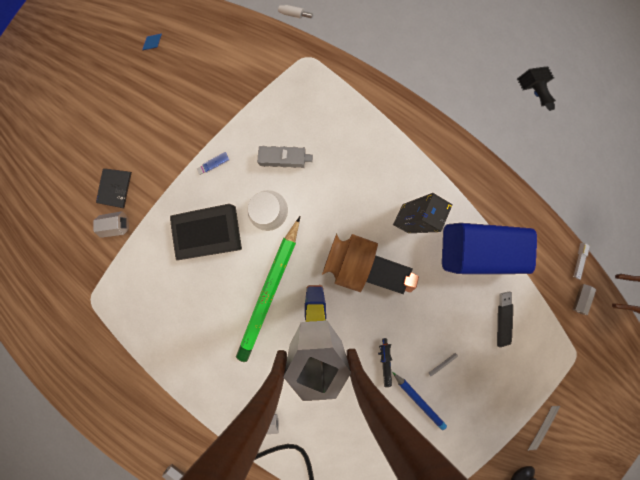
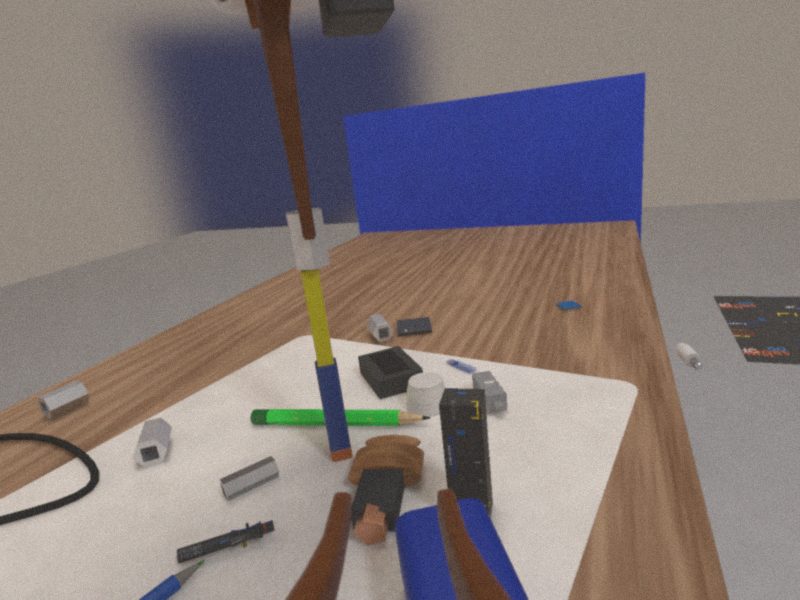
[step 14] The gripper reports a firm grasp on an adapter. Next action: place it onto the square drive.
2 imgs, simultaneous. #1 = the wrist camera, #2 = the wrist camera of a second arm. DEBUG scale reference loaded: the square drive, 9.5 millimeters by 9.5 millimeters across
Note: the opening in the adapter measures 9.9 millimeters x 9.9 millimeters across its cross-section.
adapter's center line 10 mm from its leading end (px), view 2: (309,247)
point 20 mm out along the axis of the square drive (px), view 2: (302,232)
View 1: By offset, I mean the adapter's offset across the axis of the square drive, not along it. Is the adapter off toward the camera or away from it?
toward
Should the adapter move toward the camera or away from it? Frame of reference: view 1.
away
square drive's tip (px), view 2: (309,268)
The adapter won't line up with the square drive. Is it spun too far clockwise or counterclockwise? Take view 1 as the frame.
It's spun 27.3° too far clockwise.
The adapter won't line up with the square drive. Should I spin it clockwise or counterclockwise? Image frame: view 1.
Spin it 27.3° counterclockwise.
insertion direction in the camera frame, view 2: [0.11, 0.95, 0.30]
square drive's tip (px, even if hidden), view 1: (316,346)
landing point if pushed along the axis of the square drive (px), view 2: (313,268)
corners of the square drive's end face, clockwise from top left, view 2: (300,268), (317,265), (318,269), (300,272)
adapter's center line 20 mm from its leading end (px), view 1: (316,362)
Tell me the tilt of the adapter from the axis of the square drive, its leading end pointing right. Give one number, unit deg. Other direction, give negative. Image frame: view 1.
-0.6
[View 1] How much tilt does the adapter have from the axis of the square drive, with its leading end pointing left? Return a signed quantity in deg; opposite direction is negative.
+0.6
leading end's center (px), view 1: (315,342)
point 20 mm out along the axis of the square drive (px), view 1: (316,366)
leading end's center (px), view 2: (312,265)
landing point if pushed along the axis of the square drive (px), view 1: (315,341)
